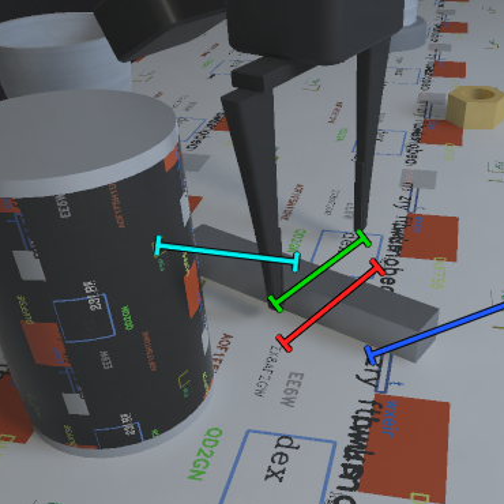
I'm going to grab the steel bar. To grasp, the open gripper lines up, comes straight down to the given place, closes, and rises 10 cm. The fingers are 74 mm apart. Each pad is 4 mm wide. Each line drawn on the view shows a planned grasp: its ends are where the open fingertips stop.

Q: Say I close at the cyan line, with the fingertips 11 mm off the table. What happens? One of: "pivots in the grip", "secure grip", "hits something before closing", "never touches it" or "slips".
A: slips
